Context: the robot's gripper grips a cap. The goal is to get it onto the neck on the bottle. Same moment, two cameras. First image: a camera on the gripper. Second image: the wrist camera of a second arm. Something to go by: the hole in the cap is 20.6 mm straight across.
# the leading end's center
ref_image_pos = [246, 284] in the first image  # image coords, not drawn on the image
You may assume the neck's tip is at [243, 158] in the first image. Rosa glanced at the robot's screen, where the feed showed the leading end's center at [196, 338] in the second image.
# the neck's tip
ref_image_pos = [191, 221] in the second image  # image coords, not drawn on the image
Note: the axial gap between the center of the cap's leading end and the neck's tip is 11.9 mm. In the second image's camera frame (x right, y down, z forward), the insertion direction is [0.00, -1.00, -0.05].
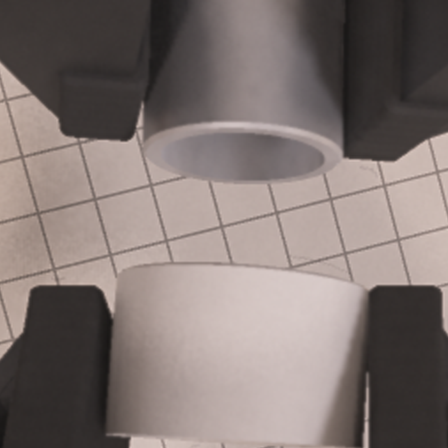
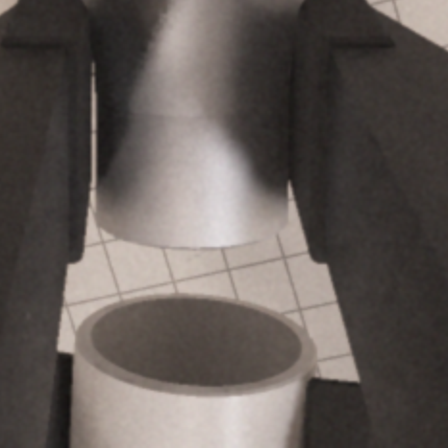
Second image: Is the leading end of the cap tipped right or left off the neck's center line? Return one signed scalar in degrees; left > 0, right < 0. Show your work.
Leading end at [196, 338]
10 mm back along its center line: [190, 436]
If it were straight, that would be at [195, 438]
The difference has a component of 5.1 px left
At about 10.21 px/mm, that's 5.1 / 10.21 = 0.5 mm
Its tail end leans asin(0.5 / 10) = 3° that way, so its leading end points right
Answer: -3
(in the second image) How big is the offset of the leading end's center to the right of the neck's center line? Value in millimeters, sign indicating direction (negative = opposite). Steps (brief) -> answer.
Leading end at [196, 338], neck at [191, 221]
Gap along the axis ≈ 11.9 mm
Pushed straight on, it lands at [196, 219]
Its miss has a component of 4.8 px right
Scale that way ≈ 10.33 px/mm
Offset = 4.8 / 10.33 = 0.5 mm
Answer: +0.5
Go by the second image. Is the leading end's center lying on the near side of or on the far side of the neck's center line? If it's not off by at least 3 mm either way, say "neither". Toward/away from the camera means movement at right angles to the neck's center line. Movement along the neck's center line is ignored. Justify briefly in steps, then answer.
The second image: leading end at [196, 338], neck at [191, 221]
The first image: leading end at [246, 284], neck at [243, 158]
Let g be the gap along the axis, d the offset away from the second image's camera, and s the offset to the right in the second image
s ≈ 0.5 mm
In the second image it looks 11.2 mm out along the axis: 0.96 g - 0.29 d = 11.2
In the first image it looks 11.6 mm out along the axis: 0.96 g + 0.29 d + 0.03 s = 11.6
Solving: g = 11.9 mm, d = 0.7 mm
Answer: neither
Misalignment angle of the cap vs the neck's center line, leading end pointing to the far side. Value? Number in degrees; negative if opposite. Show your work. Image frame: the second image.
Leading end at [196, 338]
10 mm back along its center line: [190, 436]
If it were straight, that would be at [195, 438]
The difference has a component of 1.8 px to the far side
At about 4.52 px/mm, that's 1.8 / 4.52 = 0.4 mm
Its tail end leans asin(0.4 / 10) = 2° that way, so its leading end points to the near side
Answer: -2
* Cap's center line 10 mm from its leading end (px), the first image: [239, 391]
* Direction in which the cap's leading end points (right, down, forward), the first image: [0.06, -1.00, 0.07]
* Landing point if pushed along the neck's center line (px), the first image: [247, 160]
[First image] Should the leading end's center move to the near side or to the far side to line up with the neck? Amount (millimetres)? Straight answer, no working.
Near side, 0.7 mm
